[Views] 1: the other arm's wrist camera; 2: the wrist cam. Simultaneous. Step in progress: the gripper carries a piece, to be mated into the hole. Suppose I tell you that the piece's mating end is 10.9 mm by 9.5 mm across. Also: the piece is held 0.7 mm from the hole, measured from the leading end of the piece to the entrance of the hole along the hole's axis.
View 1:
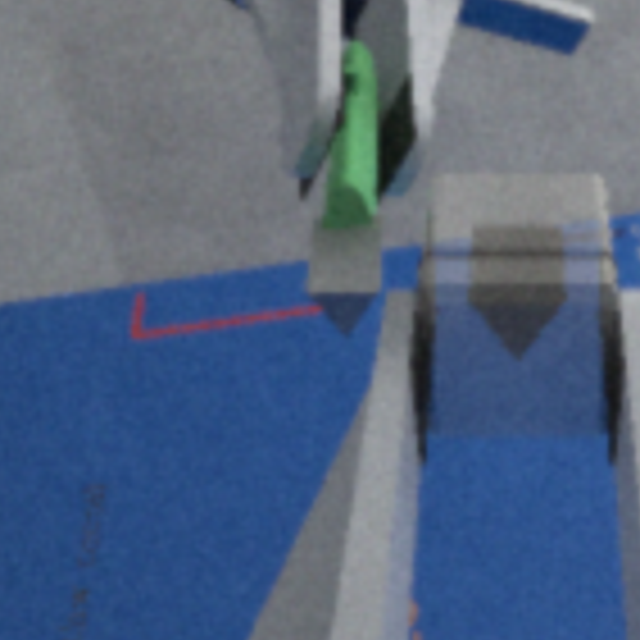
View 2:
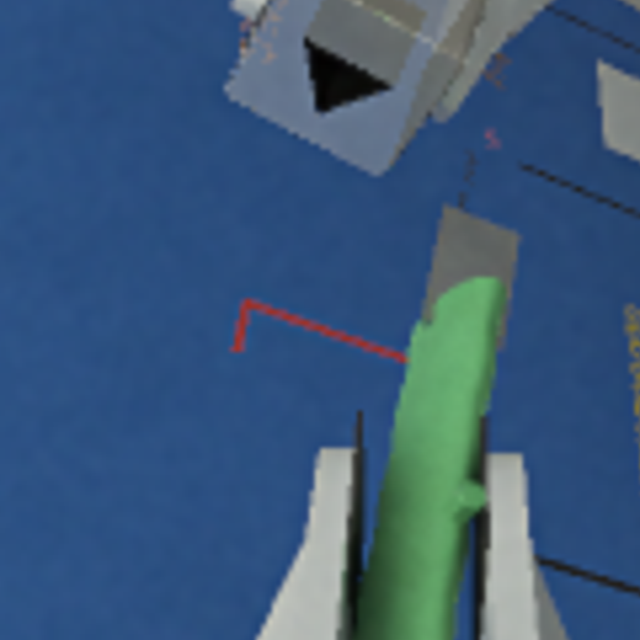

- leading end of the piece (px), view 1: (344, 308)
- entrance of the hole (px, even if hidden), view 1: (517, 246)
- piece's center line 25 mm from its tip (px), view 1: (350, 205)
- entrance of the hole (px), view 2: (338, 80)
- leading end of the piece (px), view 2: (472, 231)
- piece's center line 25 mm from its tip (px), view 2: (443, 393)
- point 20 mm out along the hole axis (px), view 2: (284, 196)
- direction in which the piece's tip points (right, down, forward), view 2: [0.16, -0.74, 0.66]
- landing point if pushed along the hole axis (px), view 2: (473, 227)
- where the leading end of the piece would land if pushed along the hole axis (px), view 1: (344, 311)
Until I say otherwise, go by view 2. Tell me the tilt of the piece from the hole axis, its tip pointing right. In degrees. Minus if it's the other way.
-6
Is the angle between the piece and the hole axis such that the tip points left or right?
left
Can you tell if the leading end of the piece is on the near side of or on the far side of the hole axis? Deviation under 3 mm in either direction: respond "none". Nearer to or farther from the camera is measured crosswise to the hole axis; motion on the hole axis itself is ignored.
far side
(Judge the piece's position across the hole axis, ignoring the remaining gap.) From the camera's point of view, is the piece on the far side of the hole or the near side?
The far side
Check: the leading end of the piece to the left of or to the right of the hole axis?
right
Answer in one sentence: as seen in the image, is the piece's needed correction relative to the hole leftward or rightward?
Its needed correction is leftward.
